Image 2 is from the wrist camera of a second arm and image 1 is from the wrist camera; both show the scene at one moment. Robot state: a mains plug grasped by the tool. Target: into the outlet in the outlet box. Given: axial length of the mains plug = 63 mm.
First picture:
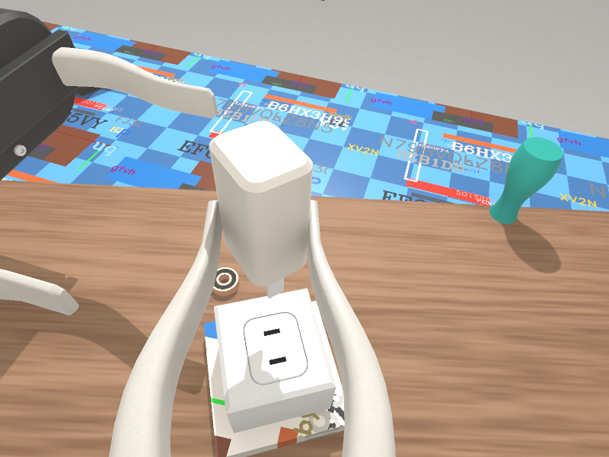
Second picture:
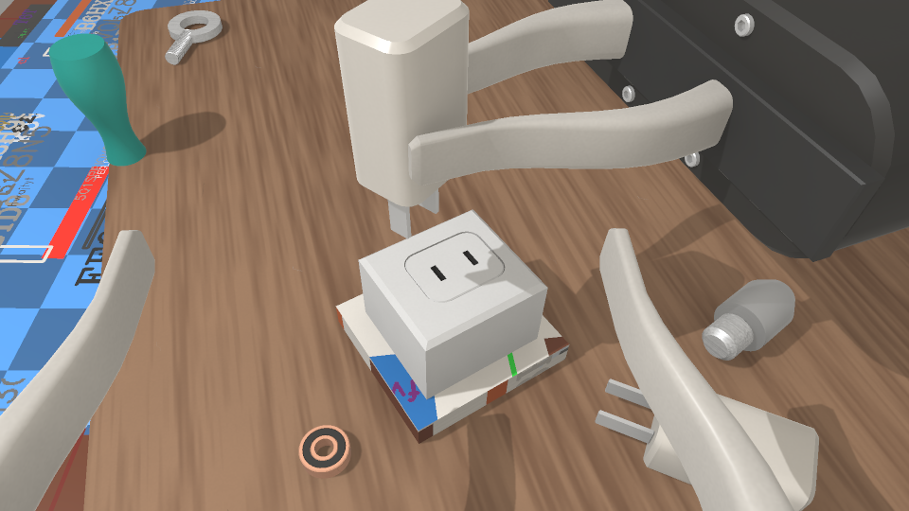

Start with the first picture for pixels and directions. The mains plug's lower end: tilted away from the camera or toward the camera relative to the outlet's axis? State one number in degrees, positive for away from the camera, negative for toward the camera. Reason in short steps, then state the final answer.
If it were straight, the mains plug would be seen about 33° from end-on
It's seen about 34° from end-on
Its top leans 34 - 33 = 1° away from the camera, so its lower end points toward the camera
=> -1

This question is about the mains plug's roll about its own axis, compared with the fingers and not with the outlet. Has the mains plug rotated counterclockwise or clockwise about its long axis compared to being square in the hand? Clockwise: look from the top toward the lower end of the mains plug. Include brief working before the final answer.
Across its lower end, its midline runs from [259, 285] to [274, 278]
Square in the fingers, that would run from [258, 282] to [275, 281]
So it's rolled about 32° counterclockwise
=> counterclockwise

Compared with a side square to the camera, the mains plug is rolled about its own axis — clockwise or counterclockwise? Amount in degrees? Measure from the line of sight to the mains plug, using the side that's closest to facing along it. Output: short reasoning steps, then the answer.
Across its lower end, its midline runs from [259, 285] to [274, 278]
Square to the camera, that would run from [258, 282] to [275, 281]
So it's rolled about 28° counterclockwise
=> counterclockwise, 28 degrees

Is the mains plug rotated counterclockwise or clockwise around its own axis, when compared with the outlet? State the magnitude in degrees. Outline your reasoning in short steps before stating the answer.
Across its lower end, its midline runs from [259, 285] to [274, 278]
Matched to the outlet, that would run from [258, 283] to [275, 280]
So it's rolled about 20° counterclockwise
=> counterclockwise, 20 degrees

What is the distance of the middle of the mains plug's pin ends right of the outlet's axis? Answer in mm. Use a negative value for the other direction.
-1.6

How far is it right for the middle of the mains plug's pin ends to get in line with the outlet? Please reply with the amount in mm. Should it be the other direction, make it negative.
+1.6

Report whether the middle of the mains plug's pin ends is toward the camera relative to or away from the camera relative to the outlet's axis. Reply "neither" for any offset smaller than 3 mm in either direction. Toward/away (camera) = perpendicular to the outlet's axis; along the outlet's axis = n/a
away
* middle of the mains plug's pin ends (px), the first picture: [266, 282]
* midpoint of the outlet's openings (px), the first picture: [274, 346]
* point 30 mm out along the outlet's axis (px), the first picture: [273, 310]
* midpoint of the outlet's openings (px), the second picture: [454, 265]
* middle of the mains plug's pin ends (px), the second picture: [415, 221]
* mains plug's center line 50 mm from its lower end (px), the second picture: [405, 65]
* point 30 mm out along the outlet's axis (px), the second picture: [456, 197]
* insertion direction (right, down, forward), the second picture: [-0.01, 0.65, 0.76]
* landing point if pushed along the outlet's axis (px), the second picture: [417, 282]
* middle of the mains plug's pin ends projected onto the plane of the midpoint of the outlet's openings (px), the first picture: [269, 316]
